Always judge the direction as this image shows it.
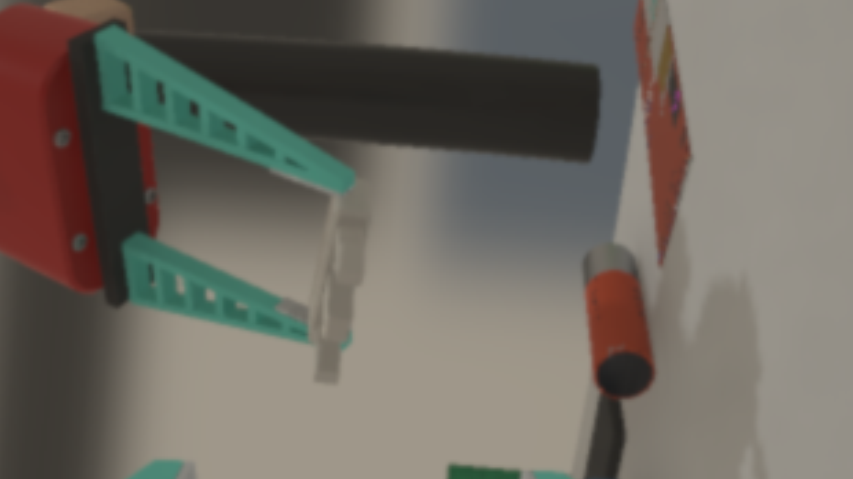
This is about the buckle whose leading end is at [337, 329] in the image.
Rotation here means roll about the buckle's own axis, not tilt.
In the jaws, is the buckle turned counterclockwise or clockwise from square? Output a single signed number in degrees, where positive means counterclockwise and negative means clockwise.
-10
